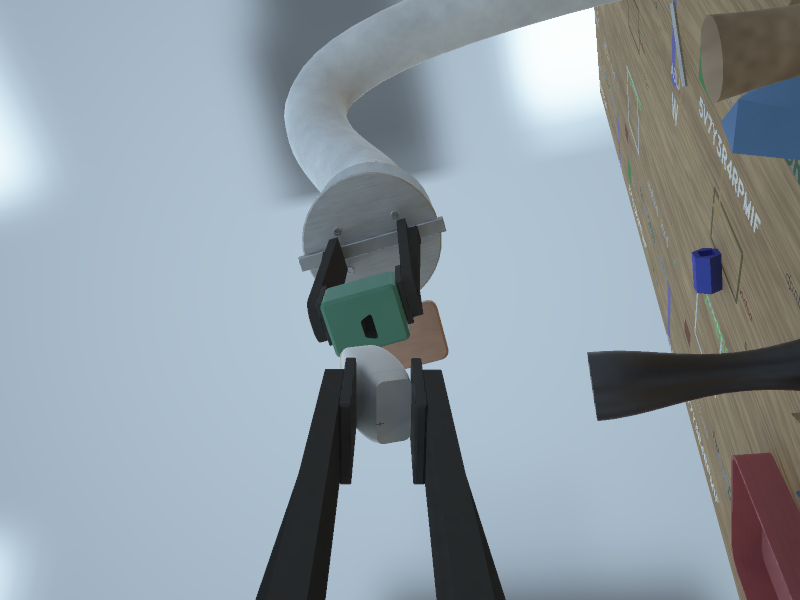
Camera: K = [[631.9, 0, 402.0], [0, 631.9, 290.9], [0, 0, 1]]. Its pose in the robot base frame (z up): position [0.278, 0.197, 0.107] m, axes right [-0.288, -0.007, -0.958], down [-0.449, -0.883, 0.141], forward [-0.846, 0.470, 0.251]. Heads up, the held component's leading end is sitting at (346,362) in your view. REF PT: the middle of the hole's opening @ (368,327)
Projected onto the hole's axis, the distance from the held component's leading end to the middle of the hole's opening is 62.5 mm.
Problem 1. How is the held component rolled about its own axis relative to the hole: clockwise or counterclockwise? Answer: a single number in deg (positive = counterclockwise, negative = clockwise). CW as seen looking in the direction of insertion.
-17
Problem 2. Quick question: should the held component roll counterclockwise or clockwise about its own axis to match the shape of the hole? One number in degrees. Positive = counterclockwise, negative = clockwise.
+17
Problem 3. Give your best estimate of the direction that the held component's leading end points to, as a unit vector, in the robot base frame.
[-0.58, 0.60, 0.55]
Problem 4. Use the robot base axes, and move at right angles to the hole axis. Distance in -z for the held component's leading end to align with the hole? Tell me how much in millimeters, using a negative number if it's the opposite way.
+1.5
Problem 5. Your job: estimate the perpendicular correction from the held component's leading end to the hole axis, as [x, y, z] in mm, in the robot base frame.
[-9.9, -9.0, -1.5]
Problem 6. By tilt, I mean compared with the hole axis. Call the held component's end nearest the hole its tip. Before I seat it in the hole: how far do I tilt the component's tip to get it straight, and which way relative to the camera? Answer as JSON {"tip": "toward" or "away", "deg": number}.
{"tip": "toward", "deg": 7}
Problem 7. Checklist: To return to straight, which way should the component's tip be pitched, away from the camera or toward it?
The tip should be pitched 7° toward the camera.
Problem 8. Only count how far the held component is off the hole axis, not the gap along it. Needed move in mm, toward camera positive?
-12.2 mm
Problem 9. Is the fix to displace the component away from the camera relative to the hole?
Yes
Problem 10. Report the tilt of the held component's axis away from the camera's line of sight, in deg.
24°
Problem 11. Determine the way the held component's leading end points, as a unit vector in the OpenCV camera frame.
[-0.37, -0.19, 0.91]
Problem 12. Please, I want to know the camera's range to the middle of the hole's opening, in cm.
23.7 cm
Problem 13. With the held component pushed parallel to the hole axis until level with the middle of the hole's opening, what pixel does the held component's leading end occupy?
(356,295)
